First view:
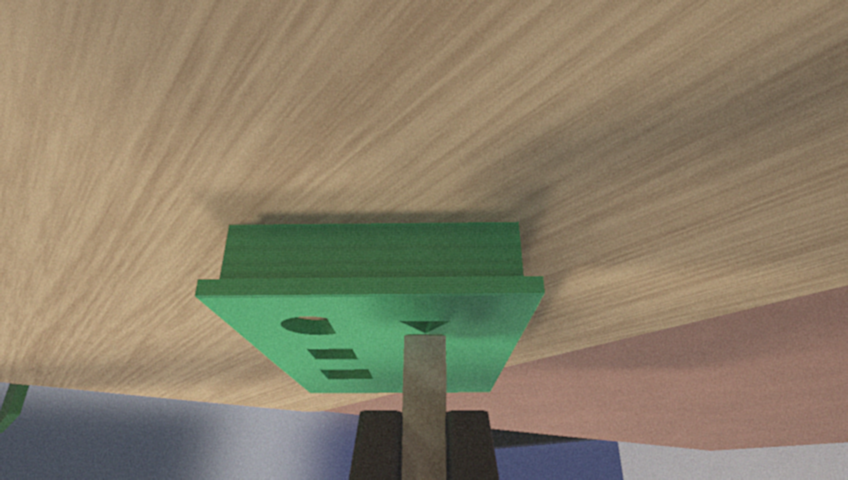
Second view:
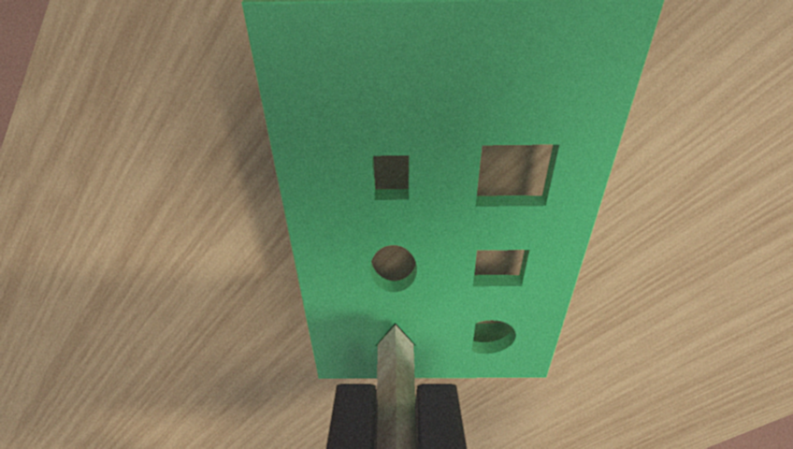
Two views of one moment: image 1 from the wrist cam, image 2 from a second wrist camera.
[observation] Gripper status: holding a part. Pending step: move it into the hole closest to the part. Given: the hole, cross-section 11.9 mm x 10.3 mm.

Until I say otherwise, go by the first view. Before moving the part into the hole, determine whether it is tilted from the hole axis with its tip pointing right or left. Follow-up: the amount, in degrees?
Right, 1 deg
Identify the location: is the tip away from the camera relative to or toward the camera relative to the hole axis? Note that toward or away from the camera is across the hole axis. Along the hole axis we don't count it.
Away
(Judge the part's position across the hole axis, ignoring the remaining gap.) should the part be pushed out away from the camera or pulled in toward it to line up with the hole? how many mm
pulled in toward the camera, 3.1 mm
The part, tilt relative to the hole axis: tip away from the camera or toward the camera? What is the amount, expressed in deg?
0 deg
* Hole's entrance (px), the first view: [425, 325]
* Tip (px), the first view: [425, 336]
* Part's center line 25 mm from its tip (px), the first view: [424, 450]
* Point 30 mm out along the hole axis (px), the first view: [425, 465]
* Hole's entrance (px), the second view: [395, 338]
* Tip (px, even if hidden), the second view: [395, 336]
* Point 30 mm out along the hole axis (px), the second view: [394, 443]
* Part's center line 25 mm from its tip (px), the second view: [396, 423]
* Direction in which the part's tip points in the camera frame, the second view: [-0.01, -0.64, 0.77]
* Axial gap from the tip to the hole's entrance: 1.8 mm
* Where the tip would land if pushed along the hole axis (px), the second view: [395, 331]
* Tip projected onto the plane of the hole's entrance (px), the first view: [424, 329]
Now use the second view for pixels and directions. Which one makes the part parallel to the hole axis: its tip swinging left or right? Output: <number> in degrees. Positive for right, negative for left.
1
